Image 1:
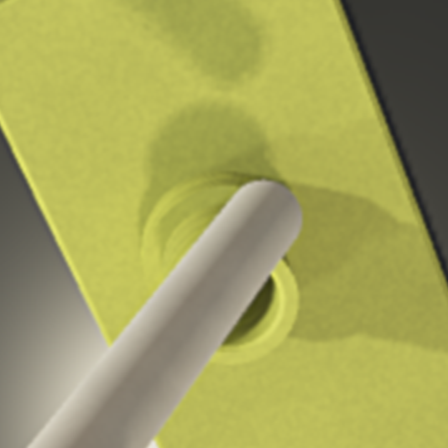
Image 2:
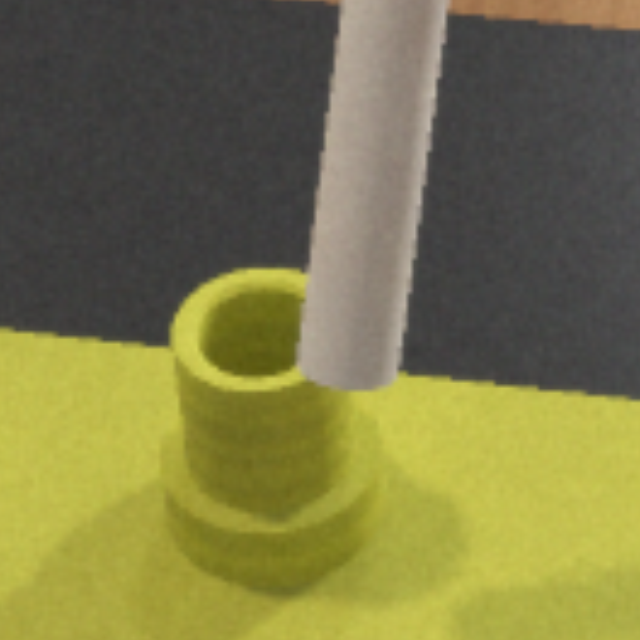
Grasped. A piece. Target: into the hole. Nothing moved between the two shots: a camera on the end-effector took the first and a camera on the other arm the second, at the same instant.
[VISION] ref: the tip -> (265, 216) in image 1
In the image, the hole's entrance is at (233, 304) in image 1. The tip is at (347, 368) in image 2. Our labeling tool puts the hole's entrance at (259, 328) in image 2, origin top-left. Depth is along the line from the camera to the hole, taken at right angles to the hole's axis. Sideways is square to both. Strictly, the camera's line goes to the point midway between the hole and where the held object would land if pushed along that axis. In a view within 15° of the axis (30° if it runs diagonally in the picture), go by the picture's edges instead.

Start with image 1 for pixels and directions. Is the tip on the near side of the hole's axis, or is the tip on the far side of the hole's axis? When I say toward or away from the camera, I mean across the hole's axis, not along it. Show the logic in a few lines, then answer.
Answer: Image 1: tip at (265, 216), hole at (233, 304)
Image 2: tip at (347, 368), hole at (259, 328)
Let g be the gap along the axis, d the offset away from image 1's camera, and s the offset to the right in image 1
s ≈ 5.5 mm
In image 1 it looks -7.4 mm out along the axis: 0.36 g + 0.93 d - 0.04 s = -7.4
In image 2 it looks -3.6 mm out along the axis: 0.73 g + 0.28 d - 0.62 s = -3.6
Solving: g = 3.2 mm, d = -8.9 mm
So: Near side
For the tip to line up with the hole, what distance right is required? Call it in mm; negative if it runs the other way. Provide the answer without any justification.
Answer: -5.5
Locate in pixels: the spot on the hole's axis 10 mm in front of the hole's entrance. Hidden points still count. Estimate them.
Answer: (242, 340)
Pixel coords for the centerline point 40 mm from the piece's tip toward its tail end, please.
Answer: (130, 393)
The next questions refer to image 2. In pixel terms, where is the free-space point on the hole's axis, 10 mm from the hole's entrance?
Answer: (250, 226)
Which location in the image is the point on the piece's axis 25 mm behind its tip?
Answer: (390, 40)
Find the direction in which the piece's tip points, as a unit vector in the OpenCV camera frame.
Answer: [-0.14, 0.96, 0.23]
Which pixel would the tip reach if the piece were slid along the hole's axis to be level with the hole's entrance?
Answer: (349, 401)
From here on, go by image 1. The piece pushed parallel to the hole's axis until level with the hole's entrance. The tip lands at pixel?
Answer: (262, 206)
